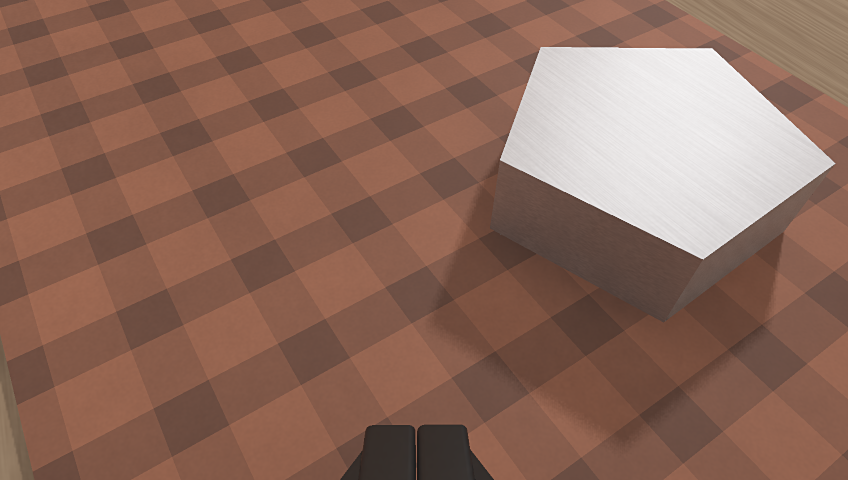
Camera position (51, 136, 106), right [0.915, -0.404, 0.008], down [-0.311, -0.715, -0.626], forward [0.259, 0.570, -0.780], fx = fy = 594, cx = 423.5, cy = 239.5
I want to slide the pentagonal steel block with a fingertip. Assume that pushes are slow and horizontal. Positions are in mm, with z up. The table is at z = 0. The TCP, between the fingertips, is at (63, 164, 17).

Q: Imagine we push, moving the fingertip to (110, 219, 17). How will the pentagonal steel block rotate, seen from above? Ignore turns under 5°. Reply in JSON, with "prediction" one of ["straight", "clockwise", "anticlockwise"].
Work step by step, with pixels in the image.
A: The push goes from (416, 456) to (508, 143).
In the image, it goes mostly up.
The center of mass is at (640, 162). Projected to the push's height, it's at (647, 142).
The push's line passes left of the center of mass.
Pushing up, left of the center of mass, turns it clockwise.
Answer: {"prediction": "clockwise"}

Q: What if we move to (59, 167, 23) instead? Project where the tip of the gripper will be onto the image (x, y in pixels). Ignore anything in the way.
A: (376, 432)

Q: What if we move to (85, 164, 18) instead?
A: (542, 397)

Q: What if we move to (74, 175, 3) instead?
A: (444, 402)

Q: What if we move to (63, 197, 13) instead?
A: (344, 296)
